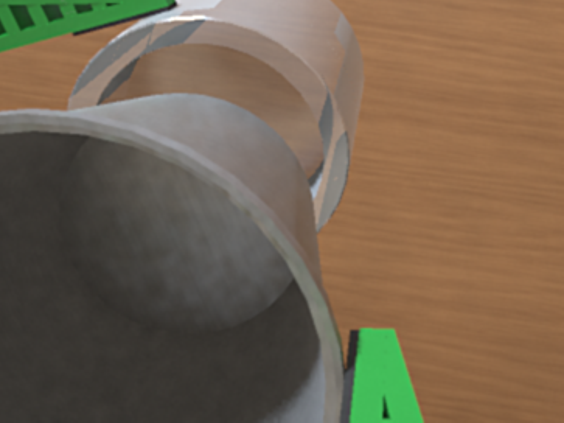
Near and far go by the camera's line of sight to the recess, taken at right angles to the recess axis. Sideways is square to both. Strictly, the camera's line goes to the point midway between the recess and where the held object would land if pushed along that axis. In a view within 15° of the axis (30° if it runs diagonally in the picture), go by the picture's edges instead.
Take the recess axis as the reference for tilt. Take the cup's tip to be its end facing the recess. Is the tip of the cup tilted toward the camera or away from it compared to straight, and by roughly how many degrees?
Away from the camera, 8.6°
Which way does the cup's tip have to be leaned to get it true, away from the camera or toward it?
Toward
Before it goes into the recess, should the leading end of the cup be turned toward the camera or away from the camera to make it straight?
toward
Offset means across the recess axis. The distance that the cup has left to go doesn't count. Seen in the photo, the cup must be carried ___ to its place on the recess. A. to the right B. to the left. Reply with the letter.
B
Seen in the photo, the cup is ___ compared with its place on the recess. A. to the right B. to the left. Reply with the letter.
A
